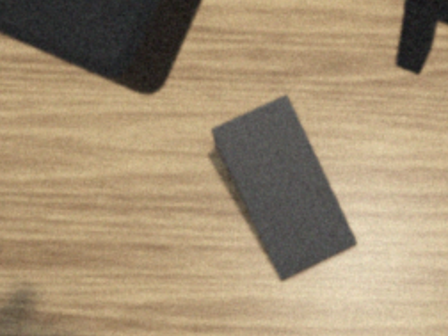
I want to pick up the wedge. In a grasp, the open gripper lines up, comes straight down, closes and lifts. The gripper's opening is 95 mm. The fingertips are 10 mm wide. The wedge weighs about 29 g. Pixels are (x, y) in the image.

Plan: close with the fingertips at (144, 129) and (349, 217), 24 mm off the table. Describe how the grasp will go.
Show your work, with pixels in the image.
Way in: clear.
Between the pads: nothing. They close 5 mm short of it.
Answer: The fingers miss it, and close on air.
